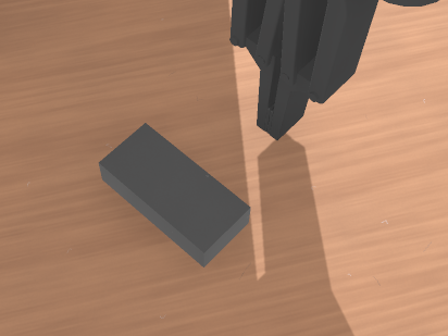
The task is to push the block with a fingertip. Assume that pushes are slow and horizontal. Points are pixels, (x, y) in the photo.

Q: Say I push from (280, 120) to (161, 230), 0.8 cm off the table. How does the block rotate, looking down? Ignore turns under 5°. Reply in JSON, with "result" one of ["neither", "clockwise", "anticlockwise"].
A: {"result": "clockwise"}
